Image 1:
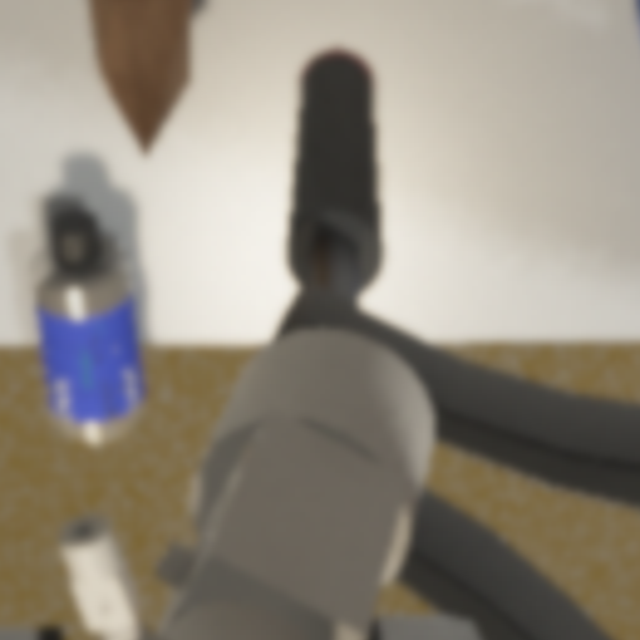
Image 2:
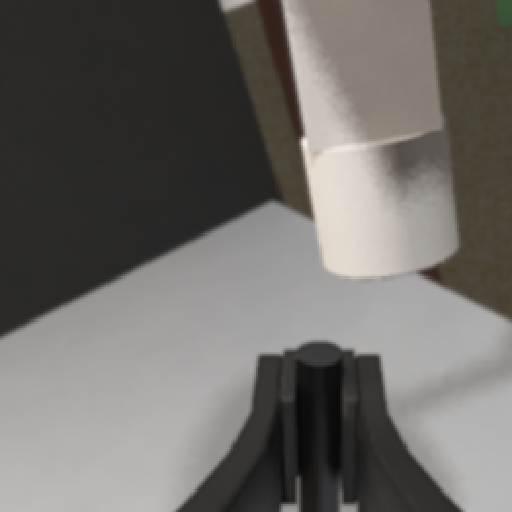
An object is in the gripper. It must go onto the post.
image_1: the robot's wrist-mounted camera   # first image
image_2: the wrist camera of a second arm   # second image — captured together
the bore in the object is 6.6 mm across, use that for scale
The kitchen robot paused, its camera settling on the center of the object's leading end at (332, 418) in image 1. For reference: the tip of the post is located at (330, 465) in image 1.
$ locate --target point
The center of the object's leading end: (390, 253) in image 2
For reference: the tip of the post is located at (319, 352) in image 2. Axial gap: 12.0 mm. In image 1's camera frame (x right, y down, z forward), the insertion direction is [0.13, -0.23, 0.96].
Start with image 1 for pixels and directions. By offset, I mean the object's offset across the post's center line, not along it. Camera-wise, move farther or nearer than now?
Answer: Farther
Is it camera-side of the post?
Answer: Yes.
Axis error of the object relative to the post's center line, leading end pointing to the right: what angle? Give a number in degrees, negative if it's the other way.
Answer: 9
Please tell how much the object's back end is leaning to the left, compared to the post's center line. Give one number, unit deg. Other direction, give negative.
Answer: 9
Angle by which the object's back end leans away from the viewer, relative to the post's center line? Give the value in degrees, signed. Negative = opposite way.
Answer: 6
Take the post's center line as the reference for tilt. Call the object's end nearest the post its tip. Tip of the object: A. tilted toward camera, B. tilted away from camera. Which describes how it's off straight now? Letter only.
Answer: A
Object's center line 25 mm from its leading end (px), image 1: (272, 586)
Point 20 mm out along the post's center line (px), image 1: (329, 570)
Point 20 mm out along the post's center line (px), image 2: (319, 206)
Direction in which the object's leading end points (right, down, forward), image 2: [0.17, 0.86, 0.48]
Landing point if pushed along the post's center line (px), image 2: (386, 336)
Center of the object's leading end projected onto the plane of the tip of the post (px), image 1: (333, 364)
